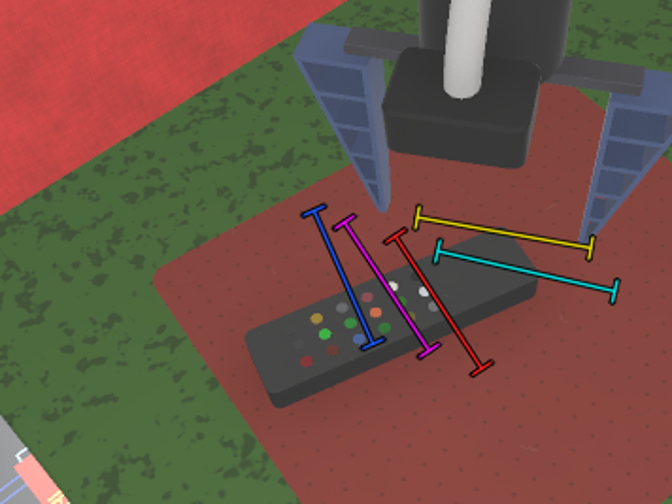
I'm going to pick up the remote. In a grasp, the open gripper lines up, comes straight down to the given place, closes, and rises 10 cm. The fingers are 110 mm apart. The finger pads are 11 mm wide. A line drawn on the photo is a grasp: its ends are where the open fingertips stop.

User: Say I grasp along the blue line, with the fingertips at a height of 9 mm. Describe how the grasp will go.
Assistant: A finger hits the remote on the way in.
